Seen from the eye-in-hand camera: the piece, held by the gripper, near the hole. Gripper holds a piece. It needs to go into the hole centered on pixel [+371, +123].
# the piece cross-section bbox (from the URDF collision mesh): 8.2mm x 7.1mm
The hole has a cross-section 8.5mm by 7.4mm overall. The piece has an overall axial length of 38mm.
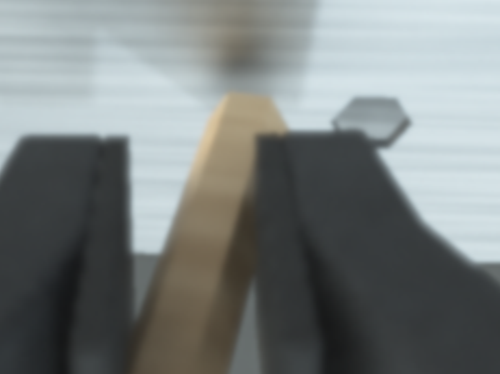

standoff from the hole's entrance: 4 mm

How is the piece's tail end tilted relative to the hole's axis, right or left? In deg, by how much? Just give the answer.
left, 10°
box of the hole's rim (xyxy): [331, 96, 411, 149]

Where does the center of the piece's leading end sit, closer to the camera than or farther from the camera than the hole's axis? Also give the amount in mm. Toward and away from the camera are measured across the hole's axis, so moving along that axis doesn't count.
closer, 5 mm

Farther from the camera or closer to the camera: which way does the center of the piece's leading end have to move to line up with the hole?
farther
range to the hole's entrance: 13.2 cm
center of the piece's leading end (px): [249, 124]
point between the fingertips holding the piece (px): [193, 229]
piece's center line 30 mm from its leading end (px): [182, 343]

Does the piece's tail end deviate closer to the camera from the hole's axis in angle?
yes
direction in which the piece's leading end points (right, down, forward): [0.22, -0.46, 0.86]

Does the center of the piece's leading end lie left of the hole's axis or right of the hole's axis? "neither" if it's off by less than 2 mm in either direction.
left

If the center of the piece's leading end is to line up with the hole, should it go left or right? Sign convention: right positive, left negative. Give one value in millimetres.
12
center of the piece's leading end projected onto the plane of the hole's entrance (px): [248, 97]
